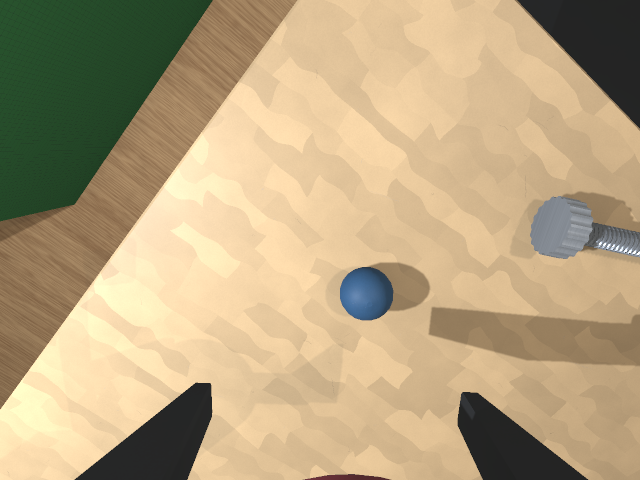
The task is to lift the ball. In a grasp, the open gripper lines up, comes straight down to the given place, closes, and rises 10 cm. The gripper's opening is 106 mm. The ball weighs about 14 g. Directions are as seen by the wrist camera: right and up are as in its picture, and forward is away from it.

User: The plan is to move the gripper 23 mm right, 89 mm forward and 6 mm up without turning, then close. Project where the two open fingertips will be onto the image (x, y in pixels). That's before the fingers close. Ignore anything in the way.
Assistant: (285, 333) and (444, 339)

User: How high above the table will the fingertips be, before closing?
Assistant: 26 mm

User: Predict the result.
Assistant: The fingers miss it, and close on air.

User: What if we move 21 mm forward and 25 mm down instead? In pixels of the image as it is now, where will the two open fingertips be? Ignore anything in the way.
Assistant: (224, 431) and (442, 438)

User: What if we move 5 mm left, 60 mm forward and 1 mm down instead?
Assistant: (233, 357) and (412, 363)

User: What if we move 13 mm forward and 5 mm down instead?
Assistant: (220, 396) and (448, 404)

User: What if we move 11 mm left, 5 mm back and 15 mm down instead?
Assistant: (180, 440) and (435, 448)

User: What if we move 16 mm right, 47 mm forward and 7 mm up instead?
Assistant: (265, 349) and (455, 355)

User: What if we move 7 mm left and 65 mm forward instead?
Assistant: (231, 352) and (406, 358)

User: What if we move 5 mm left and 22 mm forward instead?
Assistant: (215, 379) and (433, 387)
